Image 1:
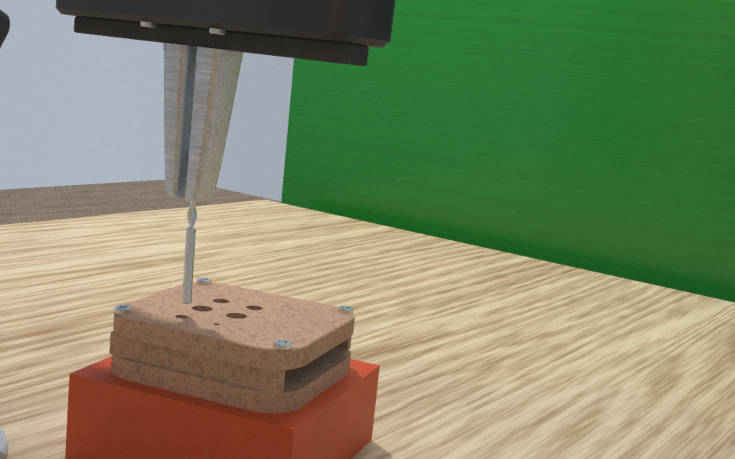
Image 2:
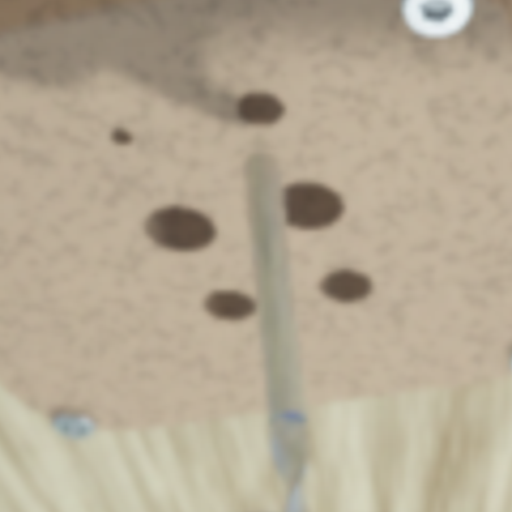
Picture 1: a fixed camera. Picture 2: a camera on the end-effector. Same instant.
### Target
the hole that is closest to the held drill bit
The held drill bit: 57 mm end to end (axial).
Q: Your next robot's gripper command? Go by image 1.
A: Swing the held drill bit's tail end 9.4° towards the camera, pivoting on its leading end. Shift the held drill bit 0.0013 m left and 0.0013 m towards the camera. Then push it straight in.
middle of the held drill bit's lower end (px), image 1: [186, 303]
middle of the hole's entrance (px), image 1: [181, 316]
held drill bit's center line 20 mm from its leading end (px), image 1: [190, 244]
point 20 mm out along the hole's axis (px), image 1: [185, 258]
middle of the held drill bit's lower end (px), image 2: [260, 160]
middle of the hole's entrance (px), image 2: [260, 109]
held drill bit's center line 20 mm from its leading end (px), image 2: [282, 361]
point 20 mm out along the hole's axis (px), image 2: [249, 292]
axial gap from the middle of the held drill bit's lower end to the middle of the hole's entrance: 0.0043 m
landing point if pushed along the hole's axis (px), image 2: [262, 123]
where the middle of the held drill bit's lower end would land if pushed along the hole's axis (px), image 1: [185, 315]
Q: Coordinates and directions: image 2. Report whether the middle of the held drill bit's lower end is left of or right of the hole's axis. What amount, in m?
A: 0.0003 m right
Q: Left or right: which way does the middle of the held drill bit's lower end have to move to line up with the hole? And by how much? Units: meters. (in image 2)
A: 0.0003 m left
